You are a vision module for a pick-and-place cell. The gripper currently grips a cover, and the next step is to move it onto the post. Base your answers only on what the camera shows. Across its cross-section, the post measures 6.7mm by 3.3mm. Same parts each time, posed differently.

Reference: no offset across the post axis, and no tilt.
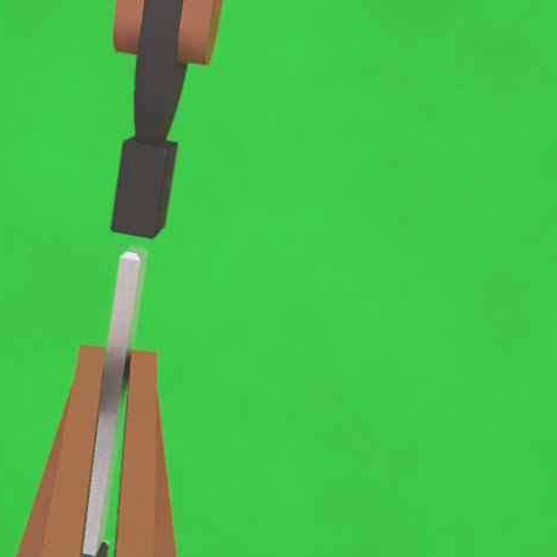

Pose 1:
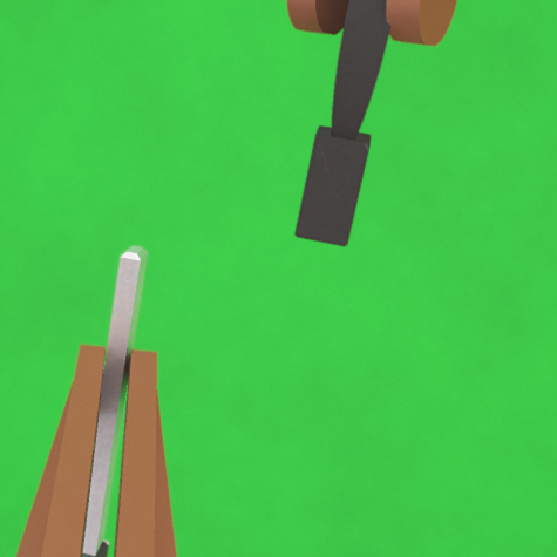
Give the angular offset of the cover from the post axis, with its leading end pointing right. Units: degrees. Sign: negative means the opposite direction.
-1

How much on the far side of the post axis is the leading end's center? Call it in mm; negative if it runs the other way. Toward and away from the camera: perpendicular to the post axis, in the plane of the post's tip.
-15.2

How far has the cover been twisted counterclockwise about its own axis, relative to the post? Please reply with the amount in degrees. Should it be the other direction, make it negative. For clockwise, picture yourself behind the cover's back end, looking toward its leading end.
-2
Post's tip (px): [135, 249]
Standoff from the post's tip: 10.6 mm

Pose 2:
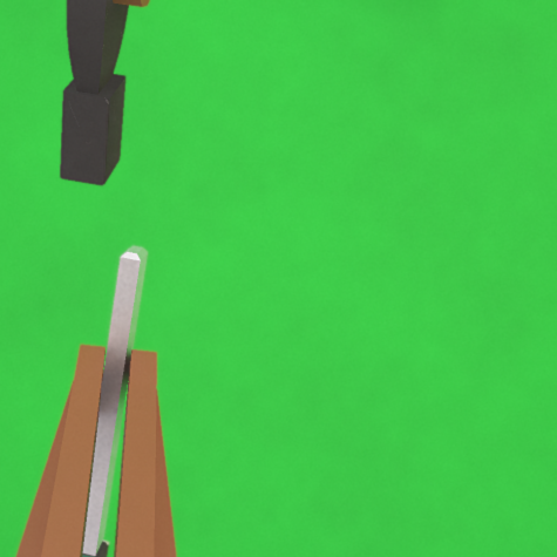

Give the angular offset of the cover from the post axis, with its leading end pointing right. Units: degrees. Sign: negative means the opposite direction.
4

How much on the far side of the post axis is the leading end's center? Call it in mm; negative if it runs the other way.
-0.6

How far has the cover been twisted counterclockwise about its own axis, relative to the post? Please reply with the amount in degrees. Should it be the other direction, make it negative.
0
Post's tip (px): [135, 249]
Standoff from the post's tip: 12.2 mm

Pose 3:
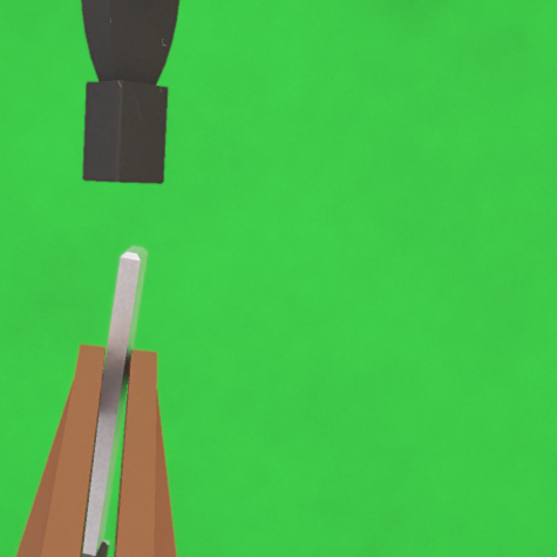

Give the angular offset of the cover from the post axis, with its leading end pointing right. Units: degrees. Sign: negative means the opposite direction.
6

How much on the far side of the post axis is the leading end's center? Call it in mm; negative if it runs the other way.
-10.8

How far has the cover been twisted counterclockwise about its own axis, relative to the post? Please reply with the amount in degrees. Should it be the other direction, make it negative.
-31
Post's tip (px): [135, 249]
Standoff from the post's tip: 12.6 mm

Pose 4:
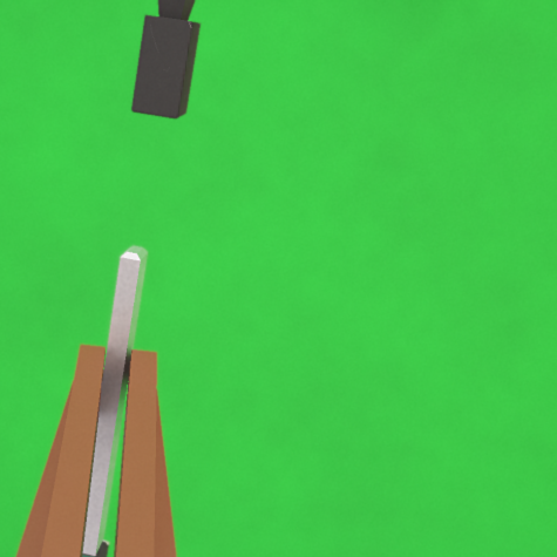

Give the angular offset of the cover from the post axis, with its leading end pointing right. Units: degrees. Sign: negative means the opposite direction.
0

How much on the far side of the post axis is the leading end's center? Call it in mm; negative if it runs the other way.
-1.1

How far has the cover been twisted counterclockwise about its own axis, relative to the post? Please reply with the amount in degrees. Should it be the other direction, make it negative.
1
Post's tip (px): [135, 249]
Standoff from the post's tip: 22.6 mm

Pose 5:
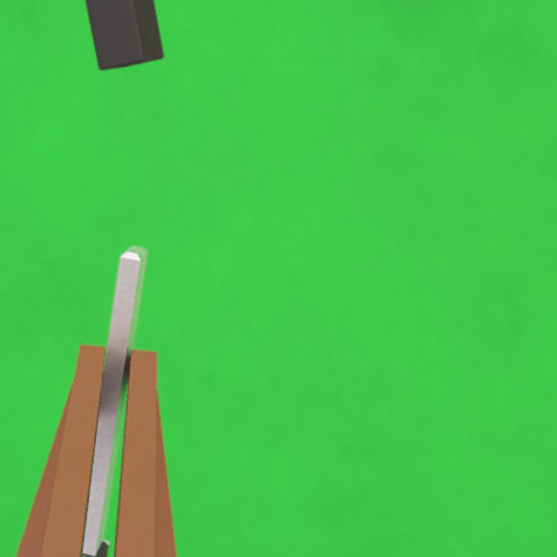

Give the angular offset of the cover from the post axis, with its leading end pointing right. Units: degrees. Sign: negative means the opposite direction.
19

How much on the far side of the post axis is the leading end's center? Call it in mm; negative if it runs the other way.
-4.2

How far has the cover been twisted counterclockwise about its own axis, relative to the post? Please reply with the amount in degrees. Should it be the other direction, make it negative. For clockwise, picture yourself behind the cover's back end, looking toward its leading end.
-7
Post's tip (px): [135, 249]
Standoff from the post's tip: 29.5 mm
